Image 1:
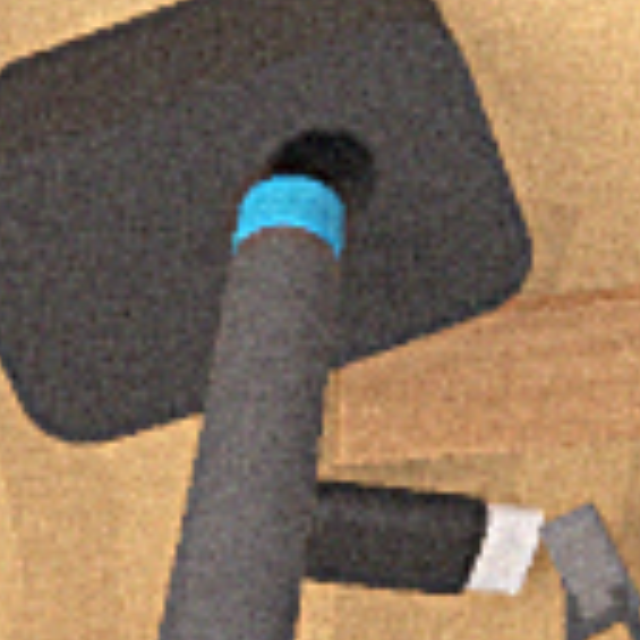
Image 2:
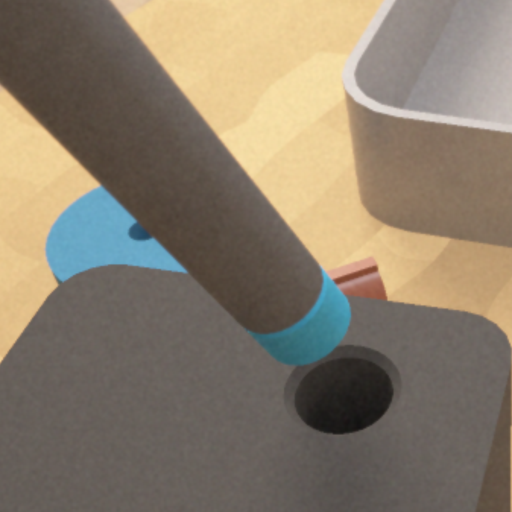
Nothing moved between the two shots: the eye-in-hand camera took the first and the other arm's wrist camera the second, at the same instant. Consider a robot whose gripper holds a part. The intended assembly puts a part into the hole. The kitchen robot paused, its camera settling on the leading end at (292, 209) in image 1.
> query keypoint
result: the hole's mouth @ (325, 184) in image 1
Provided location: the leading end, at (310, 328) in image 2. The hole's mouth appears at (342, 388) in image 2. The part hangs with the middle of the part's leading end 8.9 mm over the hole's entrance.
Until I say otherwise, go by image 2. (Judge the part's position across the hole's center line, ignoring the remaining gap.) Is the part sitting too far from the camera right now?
Yes

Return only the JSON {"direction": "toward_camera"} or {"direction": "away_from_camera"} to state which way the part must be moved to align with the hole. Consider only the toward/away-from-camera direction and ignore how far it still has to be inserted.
{"direction": "toward_camera"}

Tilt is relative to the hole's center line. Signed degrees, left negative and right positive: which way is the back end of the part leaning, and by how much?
-19°

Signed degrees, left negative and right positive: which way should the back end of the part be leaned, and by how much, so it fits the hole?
+19°

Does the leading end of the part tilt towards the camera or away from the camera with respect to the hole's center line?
away
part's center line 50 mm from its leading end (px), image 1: (241, 554)
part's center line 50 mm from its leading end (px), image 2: (61, 48)
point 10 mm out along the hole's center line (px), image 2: (333, 339)
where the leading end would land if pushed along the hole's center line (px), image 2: (320, 371)
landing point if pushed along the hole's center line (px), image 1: (288, 180)
